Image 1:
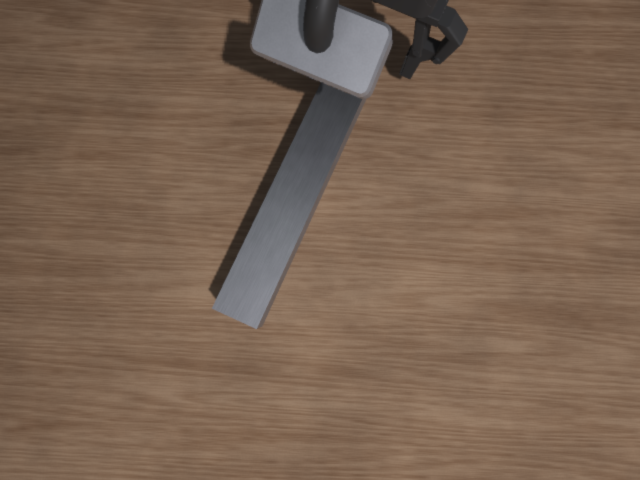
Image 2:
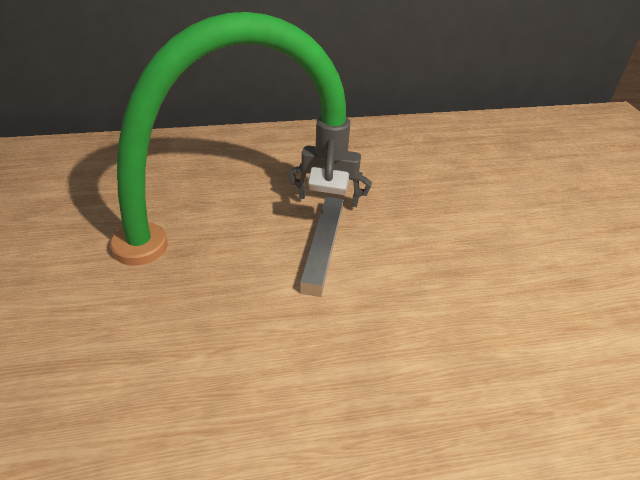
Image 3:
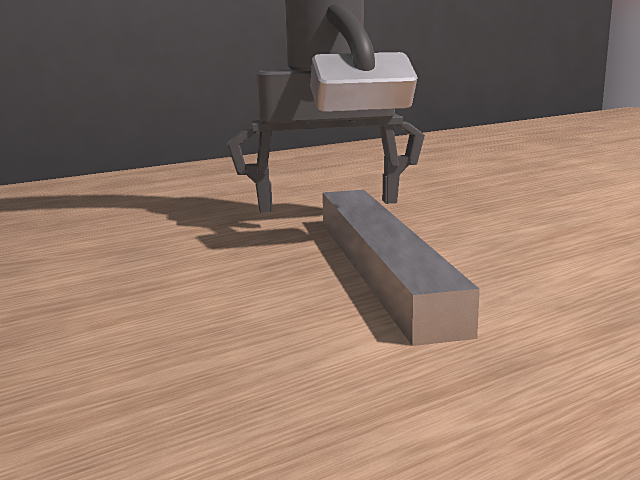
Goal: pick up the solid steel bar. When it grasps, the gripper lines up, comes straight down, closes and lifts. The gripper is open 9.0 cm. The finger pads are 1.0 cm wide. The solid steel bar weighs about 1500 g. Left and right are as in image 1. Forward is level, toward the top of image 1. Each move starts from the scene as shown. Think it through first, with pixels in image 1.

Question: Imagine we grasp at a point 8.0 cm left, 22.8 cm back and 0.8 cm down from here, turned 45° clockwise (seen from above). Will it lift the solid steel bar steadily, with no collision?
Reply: Open fingertips: (222, 282) and (260, 404)
Their height above the table: 0.7 cm
Way in: clear.
The fingers overlap it by 2.0 cm from their tips.
They only catch its edge, so the first finger pushes it aside.
Answer: No

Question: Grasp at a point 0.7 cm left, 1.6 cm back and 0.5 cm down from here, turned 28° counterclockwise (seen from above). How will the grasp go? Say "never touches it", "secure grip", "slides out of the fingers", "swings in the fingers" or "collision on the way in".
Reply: Open fingertips: (284, 72) and (396, 67)
Their height above the table: 0.9 cm
Way in: clear.
The fingers overlap it by 1.7 cm from their tips.
Width at the pads: 3.9 cm
Once gripped, the pads press on it about 10° from head-on.
Weight: about 1500 g
Center of mass: (303, 179), 10.2 cm horizontally from the middle of where it's gripped
That's more twist than the pads can resist.
Answer: swings in the fingers
